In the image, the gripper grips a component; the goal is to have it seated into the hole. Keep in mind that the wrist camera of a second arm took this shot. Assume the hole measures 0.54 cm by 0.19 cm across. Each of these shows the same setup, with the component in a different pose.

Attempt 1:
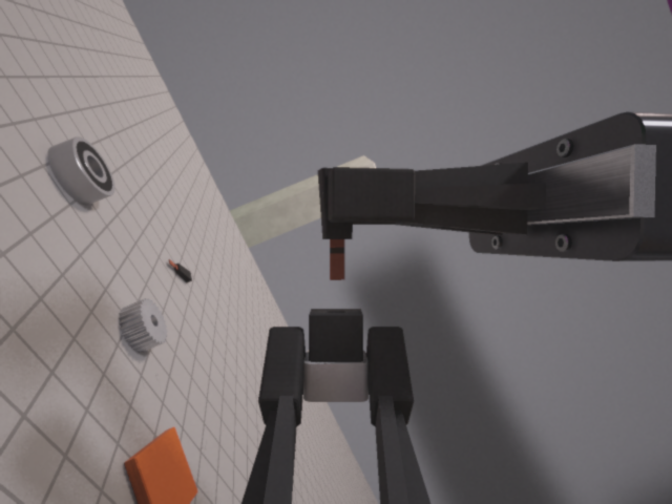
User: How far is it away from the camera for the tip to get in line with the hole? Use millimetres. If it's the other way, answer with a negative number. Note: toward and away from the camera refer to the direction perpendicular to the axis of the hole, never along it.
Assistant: -1.4

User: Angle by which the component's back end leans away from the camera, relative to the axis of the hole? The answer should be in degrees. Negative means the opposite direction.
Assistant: 0

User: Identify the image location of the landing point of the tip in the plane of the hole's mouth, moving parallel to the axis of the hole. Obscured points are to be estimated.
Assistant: (337, 311)

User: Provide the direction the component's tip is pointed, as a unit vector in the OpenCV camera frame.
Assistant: [0.00, 1.00, 0.03]

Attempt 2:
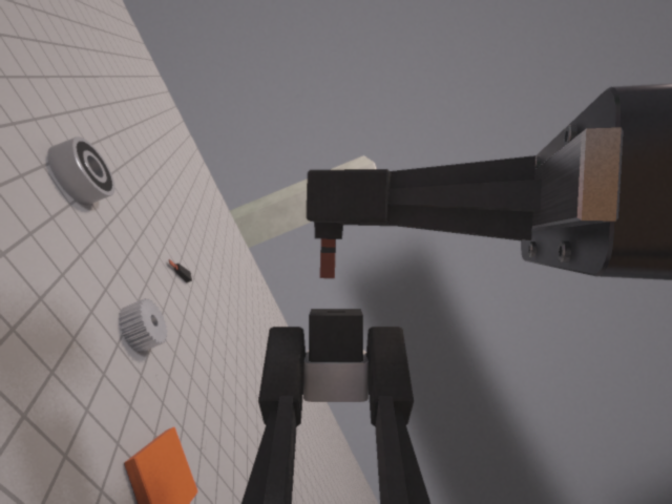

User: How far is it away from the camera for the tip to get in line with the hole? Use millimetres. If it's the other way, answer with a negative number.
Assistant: -5.7

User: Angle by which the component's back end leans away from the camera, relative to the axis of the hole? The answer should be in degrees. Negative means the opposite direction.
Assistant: 0

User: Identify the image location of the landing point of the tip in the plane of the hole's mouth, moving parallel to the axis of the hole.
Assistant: (327, 308)

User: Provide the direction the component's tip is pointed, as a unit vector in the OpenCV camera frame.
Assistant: [-0.03, 1.00, 0.03]
